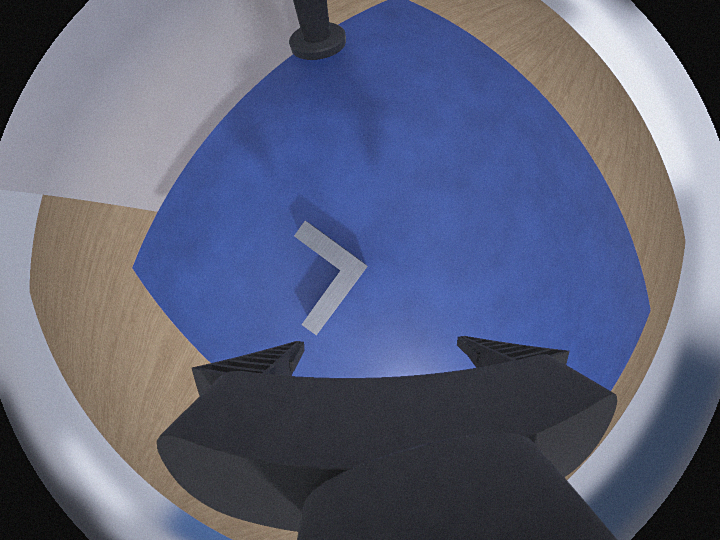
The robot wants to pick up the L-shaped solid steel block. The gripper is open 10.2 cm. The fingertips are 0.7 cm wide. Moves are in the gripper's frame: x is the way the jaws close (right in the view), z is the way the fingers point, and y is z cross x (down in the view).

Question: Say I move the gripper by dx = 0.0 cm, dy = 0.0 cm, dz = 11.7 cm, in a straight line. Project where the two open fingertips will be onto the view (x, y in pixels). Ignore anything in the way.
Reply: (326, 305) and (416, 304)

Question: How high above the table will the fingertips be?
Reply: 2.5 cm

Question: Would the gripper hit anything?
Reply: Yes
